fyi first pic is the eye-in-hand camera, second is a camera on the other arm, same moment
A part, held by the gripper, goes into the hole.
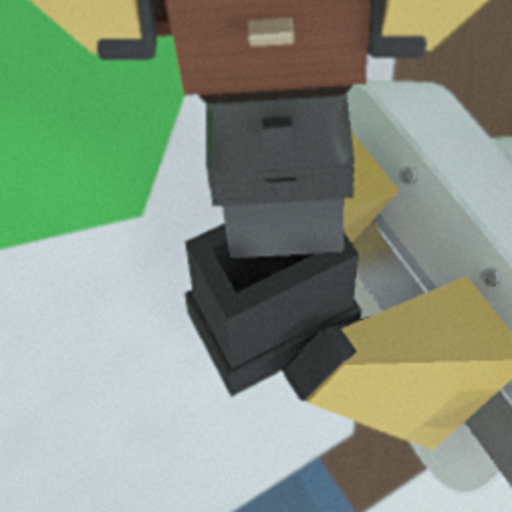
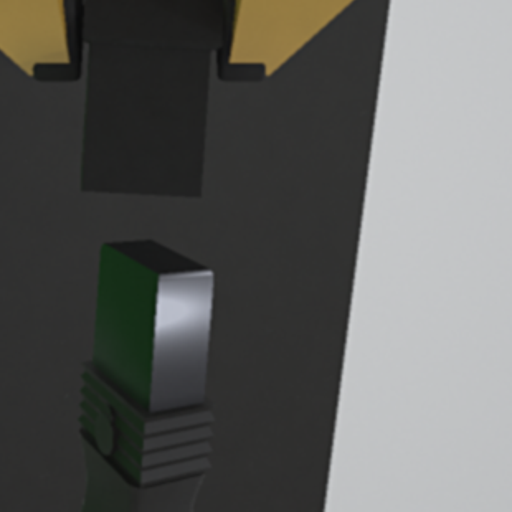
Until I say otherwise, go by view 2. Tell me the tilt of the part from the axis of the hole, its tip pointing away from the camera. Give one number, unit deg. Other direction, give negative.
-2
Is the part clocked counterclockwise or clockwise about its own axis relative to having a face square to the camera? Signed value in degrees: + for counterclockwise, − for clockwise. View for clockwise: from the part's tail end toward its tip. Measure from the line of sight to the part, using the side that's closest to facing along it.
-31
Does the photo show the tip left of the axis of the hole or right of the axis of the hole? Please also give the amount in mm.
4.5 mm right
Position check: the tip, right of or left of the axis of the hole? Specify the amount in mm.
4.5 mm right
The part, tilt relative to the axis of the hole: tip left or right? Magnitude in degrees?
0 deg
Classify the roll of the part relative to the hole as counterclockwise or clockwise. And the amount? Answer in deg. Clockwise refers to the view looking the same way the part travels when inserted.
26 deg clockwise
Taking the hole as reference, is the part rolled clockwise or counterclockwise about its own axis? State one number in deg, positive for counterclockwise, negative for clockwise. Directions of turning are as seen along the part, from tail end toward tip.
-26
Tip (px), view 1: (285, 230)
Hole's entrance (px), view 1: (271, 247)
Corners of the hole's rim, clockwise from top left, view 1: (211, 248), (304, 204), (331, 246), (236, 293)
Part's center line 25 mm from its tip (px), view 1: (280, 164)
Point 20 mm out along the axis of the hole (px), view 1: (270, 198)
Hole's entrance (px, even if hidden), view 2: (135, 180)
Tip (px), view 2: (155, 255)
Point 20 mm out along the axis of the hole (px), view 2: (128, 288)
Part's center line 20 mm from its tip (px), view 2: (147, 362)
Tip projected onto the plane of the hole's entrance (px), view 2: (159, 182)
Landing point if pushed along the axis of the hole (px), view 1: (285, 262)
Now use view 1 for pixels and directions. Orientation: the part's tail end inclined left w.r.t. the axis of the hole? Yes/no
Yes
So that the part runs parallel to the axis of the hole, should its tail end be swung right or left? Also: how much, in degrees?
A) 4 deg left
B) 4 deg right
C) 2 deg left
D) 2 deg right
D
